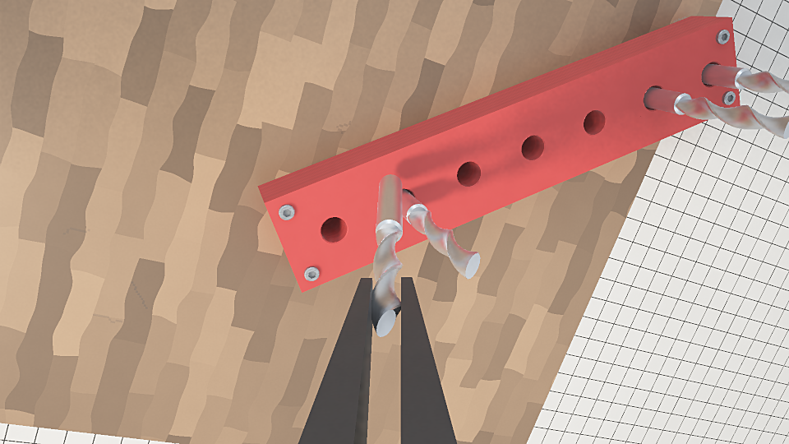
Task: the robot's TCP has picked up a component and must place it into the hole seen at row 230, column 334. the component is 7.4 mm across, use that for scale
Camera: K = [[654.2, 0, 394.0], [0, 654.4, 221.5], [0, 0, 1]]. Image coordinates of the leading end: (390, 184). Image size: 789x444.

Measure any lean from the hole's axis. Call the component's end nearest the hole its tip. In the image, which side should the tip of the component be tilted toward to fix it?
Left
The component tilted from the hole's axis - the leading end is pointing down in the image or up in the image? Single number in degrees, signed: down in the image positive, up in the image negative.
-6
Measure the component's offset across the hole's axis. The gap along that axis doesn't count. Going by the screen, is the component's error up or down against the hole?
The error is up on the screen.
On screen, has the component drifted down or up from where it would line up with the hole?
Up
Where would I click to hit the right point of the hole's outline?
(347, 228)
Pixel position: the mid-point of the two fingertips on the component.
(387, 290)
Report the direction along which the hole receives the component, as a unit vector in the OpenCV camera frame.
[-0.29, -0.31, 0.91]
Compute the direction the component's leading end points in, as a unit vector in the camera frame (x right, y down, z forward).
[0.01, -0.42, 0.91]
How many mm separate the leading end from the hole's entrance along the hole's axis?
9 mm
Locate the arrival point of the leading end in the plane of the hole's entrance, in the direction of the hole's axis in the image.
(382, 177)
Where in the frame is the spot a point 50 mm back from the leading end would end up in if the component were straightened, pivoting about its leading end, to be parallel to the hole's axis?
(447, 234)
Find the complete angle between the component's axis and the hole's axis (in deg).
18°
